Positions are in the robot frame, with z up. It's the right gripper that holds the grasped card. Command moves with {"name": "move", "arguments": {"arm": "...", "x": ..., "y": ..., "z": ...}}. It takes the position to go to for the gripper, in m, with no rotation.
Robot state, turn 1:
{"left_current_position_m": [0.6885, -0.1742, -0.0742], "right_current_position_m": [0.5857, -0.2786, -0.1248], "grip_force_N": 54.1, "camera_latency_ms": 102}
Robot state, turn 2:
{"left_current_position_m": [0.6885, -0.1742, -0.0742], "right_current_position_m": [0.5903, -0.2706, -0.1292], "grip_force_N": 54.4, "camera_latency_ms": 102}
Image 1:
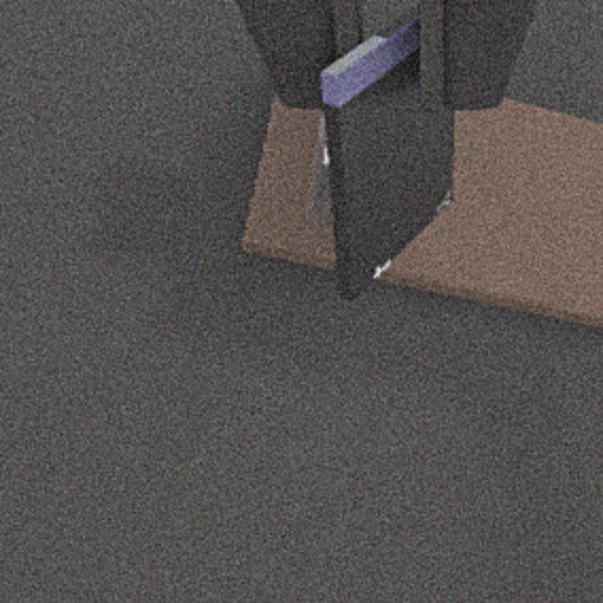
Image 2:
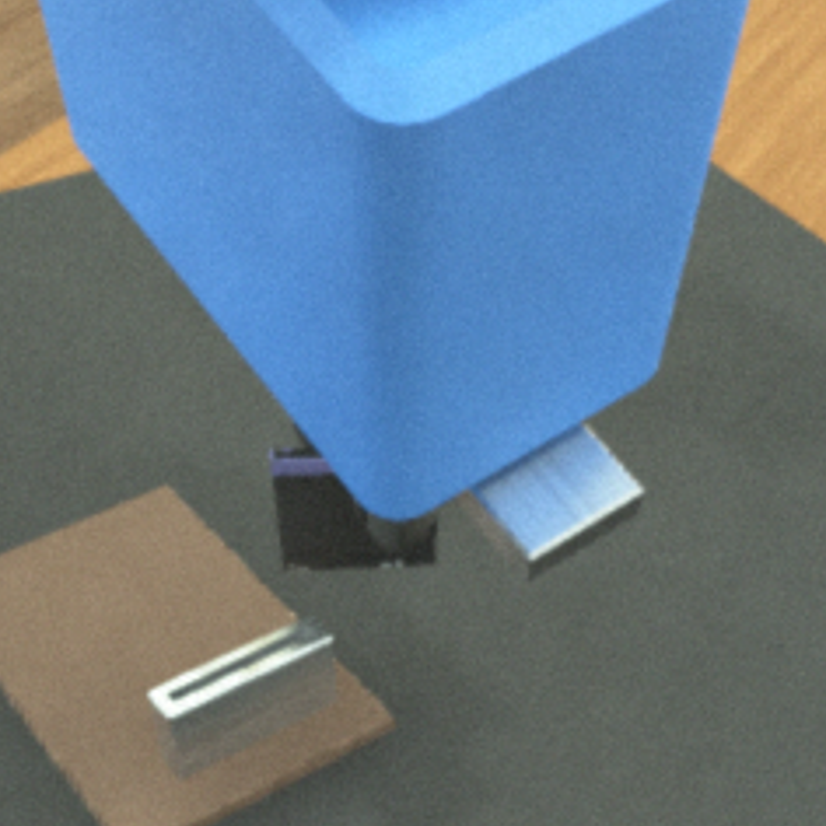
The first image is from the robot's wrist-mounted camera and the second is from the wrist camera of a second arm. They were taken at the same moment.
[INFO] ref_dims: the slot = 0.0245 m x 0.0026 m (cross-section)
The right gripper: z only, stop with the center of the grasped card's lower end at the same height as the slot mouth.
{"name": "move", "arguments": {"arm": "right", "x": 0.5903, "y": -0.2706, "z": -0.1298}}

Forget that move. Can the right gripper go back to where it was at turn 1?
{"name": "move", "arguments": {"arm": "right", "x": 0.5857, "y": -0.2786, "z": -0.1248}}
